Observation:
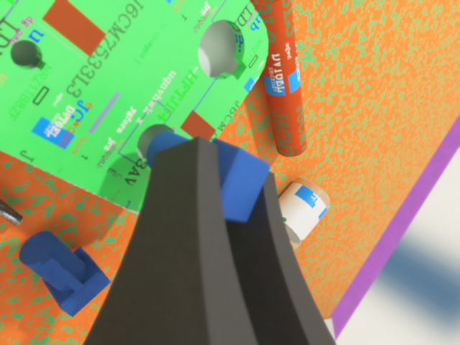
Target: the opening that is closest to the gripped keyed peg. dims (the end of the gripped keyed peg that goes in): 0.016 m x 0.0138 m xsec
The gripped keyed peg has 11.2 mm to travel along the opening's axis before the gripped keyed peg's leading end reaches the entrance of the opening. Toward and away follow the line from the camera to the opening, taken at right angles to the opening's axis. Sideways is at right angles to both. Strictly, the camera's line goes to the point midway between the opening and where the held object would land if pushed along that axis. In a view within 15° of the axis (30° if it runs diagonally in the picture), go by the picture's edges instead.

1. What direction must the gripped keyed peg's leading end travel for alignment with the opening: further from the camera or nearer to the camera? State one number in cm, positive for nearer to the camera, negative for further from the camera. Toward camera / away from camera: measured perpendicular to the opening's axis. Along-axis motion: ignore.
-0.42
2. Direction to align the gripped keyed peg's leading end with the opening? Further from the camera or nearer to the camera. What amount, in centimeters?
Further, 0.42 cm
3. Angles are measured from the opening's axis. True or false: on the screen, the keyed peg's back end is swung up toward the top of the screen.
True
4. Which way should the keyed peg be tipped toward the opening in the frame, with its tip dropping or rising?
rising
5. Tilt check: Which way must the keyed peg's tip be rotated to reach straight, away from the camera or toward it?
The tip must be rotated 11° away from the camera.
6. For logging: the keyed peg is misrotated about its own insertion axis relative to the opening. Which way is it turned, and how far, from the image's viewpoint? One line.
counterclockwise 10 degrees
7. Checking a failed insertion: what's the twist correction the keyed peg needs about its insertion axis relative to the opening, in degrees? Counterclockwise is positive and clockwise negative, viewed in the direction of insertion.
-10°
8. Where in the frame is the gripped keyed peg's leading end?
(163, 151)
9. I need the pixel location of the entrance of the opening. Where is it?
(156, 144)
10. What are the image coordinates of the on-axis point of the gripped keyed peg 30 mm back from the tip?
(236, 186)
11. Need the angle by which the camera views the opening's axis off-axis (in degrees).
35°
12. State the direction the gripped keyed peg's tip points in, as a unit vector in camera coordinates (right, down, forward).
[-0.78, -0.35, 0.53]
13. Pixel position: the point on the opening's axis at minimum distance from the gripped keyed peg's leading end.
(173, 155)
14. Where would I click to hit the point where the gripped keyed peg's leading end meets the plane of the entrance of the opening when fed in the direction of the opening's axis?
(146, 140)
